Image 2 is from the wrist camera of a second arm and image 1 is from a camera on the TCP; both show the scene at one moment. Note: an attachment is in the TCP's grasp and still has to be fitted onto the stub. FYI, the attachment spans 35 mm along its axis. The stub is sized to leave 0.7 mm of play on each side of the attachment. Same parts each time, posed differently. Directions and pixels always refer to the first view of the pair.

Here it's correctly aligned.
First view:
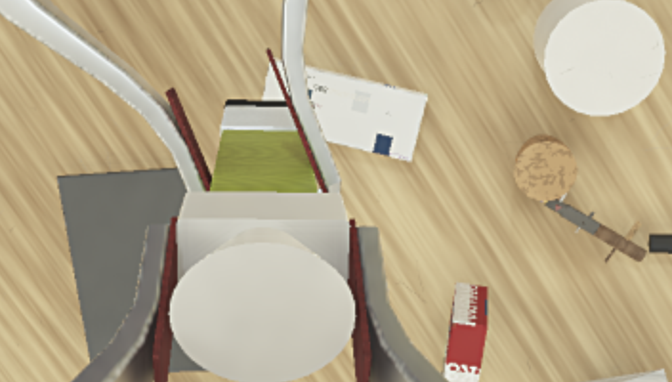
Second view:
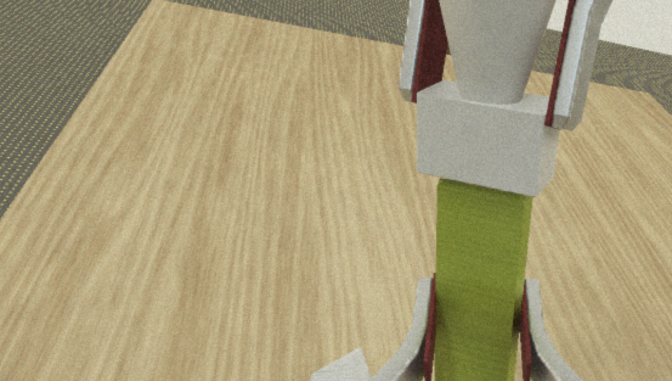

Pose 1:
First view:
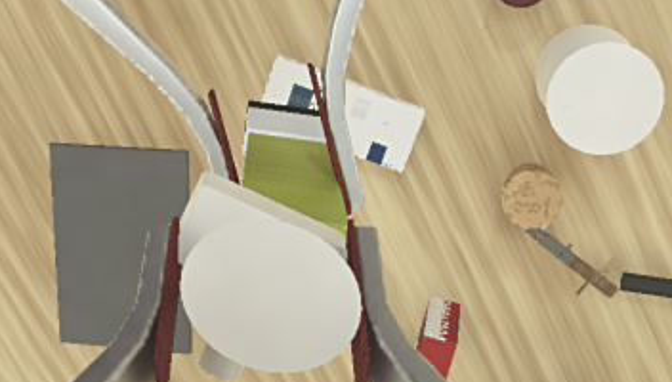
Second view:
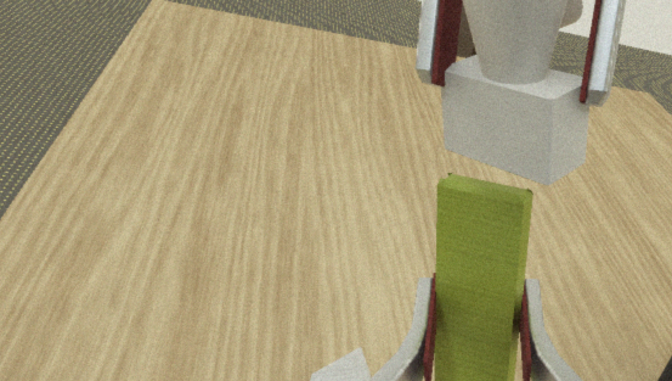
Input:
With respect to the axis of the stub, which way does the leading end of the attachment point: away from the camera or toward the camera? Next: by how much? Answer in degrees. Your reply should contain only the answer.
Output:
6 degrees away

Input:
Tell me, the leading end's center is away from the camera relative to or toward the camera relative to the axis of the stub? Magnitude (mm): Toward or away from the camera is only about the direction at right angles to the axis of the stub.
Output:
3 mm toward

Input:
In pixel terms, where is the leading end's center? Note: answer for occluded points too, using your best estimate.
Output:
(259,234)

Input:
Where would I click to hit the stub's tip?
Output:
(293,236)

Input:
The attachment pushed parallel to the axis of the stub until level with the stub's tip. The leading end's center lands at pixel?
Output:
(259,220)

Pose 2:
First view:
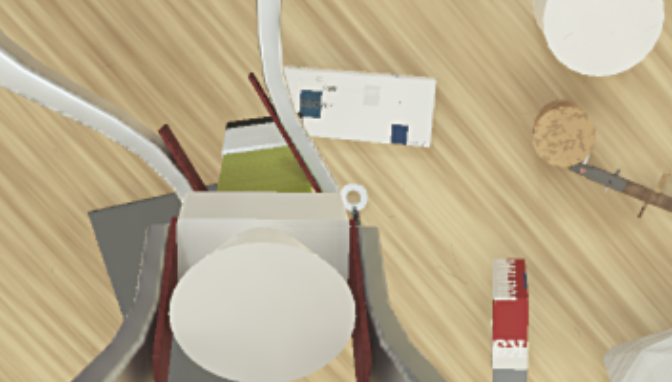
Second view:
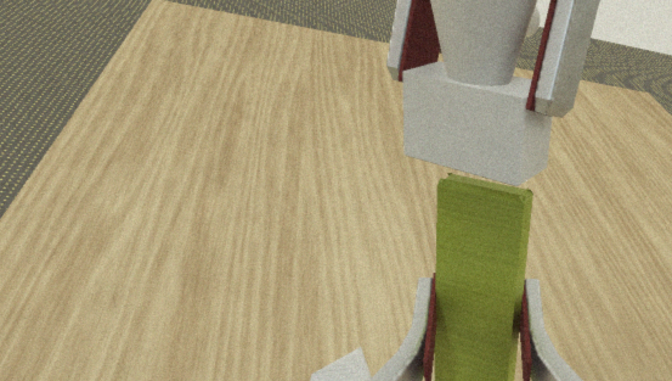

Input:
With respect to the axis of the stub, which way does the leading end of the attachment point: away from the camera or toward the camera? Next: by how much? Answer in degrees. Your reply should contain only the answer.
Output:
0 degrees

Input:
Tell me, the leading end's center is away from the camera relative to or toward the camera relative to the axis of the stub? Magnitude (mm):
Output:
5 mm toward

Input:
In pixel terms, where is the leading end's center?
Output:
(263,227)

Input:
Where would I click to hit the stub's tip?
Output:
(265,246)

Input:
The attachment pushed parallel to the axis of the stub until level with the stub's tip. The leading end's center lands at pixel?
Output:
(263,217)

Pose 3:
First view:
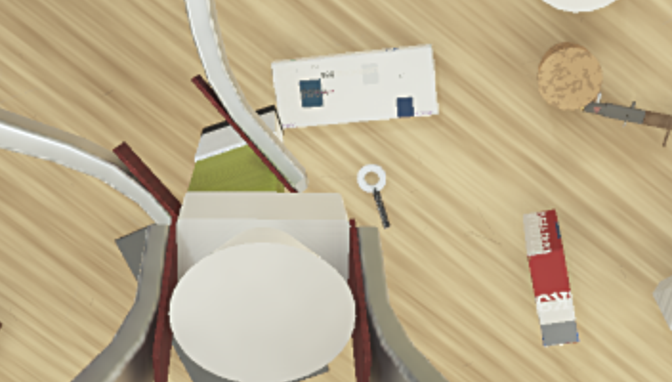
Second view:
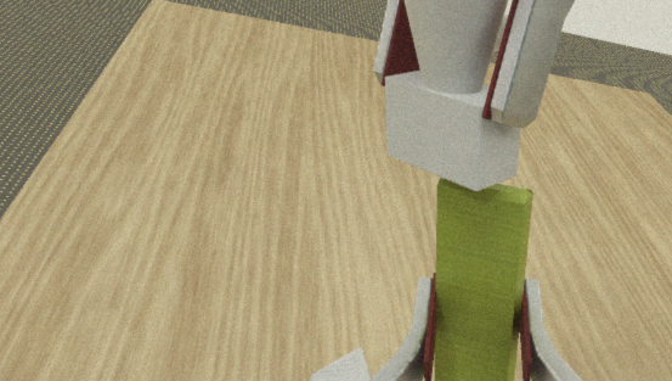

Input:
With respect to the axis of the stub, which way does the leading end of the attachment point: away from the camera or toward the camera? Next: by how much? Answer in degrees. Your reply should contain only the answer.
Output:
0 degrees

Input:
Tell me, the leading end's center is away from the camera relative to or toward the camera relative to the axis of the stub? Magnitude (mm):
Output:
4 mm toward

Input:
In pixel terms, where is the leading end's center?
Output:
(263,227)

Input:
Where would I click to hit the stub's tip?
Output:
(229,246)

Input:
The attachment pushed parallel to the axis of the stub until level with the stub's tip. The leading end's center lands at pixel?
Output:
(263,222)

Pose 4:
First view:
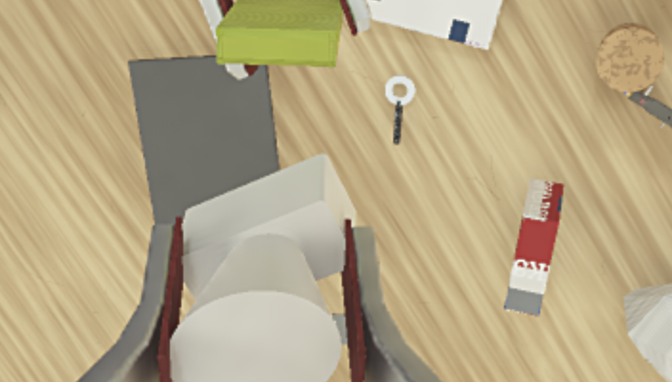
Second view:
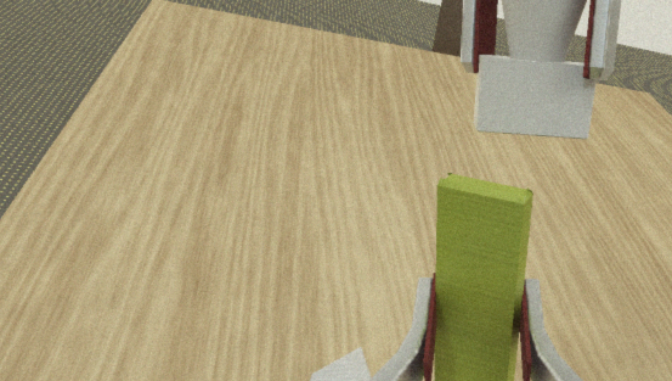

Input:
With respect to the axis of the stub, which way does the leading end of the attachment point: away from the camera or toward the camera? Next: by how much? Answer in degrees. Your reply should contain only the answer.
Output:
8 degrees toward

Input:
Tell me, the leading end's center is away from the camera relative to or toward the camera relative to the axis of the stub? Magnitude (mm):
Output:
23 mm away

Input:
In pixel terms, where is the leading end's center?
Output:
(270,211)

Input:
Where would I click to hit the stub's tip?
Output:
(275,48)

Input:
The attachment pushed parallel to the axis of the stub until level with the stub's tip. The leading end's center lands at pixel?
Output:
(272,202)
